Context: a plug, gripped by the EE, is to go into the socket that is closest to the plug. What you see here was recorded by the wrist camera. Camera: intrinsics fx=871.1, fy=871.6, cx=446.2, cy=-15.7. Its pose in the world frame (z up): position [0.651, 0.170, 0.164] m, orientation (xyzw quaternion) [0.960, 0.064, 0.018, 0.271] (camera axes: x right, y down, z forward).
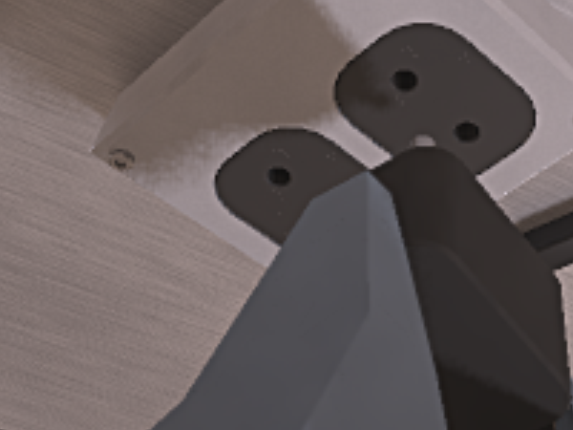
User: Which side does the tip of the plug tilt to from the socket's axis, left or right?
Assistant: right

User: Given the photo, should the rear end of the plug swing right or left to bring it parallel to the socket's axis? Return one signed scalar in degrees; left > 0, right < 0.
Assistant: -2

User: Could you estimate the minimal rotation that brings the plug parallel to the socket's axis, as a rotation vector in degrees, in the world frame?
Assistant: [6, 3, 0]

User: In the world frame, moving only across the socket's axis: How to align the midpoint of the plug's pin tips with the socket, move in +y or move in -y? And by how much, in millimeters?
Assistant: -y, 4 mm

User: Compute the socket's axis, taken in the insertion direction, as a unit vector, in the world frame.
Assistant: [0.00, 0.00, -1.00]

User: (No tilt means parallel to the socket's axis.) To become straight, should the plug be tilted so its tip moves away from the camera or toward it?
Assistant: It should be tilted so its tip moves toward the camera.

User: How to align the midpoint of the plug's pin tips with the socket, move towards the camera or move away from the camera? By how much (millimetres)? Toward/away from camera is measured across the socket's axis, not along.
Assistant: away, 3 mm

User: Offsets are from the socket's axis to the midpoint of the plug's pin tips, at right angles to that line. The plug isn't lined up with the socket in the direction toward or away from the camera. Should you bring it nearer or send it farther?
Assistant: Farther

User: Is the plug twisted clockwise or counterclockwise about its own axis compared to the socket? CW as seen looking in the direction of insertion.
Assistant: clockwise

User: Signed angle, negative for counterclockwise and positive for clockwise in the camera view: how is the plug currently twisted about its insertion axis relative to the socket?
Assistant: 8°

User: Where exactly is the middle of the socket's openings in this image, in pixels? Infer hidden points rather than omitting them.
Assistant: (435, 107)

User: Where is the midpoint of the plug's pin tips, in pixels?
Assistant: (453, 179)

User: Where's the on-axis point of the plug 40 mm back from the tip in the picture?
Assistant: (442, 356)

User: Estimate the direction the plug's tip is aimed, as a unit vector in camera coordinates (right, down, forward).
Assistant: [0.04, -0.43, 0.90]

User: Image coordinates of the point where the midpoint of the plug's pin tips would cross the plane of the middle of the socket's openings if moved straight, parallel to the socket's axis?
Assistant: (452, 94)

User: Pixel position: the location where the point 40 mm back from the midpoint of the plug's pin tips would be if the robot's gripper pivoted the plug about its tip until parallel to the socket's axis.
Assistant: (454, 376)

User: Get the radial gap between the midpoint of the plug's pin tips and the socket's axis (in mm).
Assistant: 5 mm
